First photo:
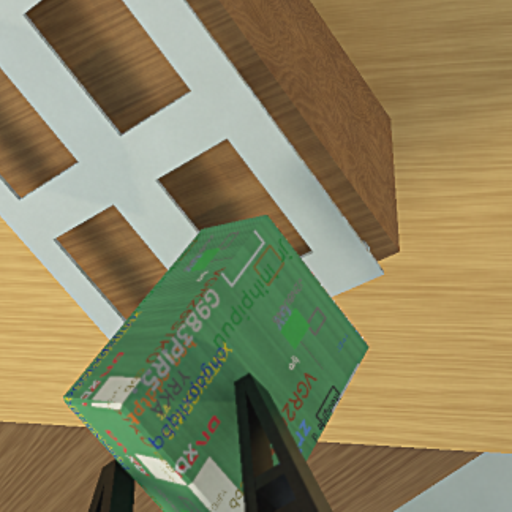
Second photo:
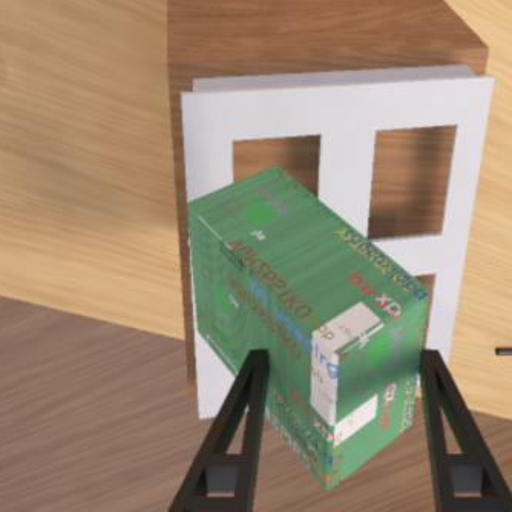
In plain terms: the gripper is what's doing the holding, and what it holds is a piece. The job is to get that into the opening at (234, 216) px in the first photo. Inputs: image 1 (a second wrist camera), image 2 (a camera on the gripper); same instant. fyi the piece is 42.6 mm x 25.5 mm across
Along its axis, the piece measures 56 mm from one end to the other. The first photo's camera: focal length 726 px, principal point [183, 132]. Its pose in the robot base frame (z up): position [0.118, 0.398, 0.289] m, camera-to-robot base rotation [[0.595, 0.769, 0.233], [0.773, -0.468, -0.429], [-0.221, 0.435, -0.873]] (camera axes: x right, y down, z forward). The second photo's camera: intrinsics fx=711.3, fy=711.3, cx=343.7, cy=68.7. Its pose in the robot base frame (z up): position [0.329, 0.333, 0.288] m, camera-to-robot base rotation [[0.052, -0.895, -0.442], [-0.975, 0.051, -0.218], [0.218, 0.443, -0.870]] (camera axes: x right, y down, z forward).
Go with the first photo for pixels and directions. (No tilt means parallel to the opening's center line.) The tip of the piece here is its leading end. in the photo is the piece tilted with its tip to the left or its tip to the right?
right
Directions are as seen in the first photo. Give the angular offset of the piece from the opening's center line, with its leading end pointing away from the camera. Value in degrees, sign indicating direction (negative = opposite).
-20
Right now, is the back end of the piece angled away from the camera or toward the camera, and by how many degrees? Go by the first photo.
Away from the camera, 20 degrees
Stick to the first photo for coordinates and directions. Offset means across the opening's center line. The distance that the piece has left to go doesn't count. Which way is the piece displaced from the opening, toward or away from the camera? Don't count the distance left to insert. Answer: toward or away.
toward
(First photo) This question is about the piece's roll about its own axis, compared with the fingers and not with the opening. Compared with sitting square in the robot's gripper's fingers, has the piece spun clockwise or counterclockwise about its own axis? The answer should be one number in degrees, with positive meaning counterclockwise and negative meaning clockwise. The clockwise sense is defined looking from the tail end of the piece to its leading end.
-3
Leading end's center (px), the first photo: [284, 284]
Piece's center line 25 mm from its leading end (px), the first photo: [231, 361]
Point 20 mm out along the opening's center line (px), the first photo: [222, 256]
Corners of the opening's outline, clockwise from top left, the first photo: [155, 180], [227, 138], [313, 252], [240, 286]
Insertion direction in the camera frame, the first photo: [0.22, -0.43, 0.87]
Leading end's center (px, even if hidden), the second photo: [234, 247]
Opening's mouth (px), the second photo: [276, 197]
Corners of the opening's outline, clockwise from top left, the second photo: [231, 140], [321, 134], [316, 248], [234, 257]
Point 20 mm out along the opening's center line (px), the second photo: [286, 240]
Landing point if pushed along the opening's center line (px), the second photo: [225, 178]
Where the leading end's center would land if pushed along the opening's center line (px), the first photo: [295, 217]
